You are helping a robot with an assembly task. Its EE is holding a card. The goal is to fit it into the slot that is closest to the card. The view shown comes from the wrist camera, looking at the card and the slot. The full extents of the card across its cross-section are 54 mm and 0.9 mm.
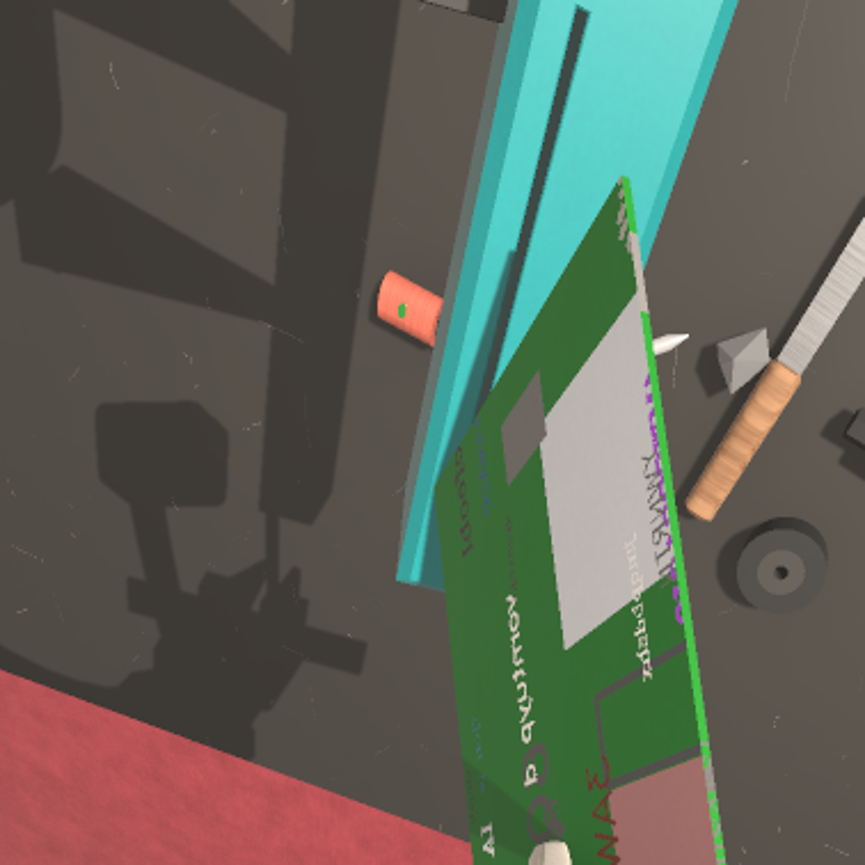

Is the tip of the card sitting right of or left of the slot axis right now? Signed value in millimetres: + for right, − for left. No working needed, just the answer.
-1.2
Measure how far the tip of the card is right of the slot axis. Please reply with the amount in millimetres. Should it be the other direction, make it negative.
-1.2
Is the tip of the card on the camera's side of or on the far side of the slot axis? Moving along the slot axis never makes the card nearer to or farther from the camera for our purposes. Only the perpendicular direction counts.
Far side
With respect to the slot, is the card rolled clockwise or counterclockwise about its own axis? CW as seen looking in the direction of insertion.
Clockwise
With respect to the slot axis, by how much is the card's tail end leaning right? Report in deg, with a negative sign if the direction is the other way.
0
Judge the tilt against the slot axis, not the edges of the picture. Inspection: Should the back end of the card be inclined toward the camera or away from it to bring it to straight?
The back end should be inclined 34° toward the camera.
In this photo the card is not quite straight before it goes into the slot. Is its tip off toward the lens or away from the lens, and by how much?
Toward the lens, 34°
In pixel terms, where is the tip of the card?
[508, 368]
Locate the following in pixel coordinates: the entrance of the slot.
[510, 296]
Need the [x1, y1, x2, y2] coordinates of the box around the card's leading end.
[436, 185, 621, 481]
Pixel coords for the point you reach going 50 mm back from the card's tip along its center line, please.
[555, 774]
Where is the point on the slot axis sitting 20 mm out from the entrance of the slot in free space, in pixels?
[516, 351]
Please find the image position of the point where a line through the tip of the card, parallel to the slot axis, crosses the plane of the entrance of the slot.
[504, 330]
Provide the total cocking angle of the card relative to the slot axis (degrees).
34°
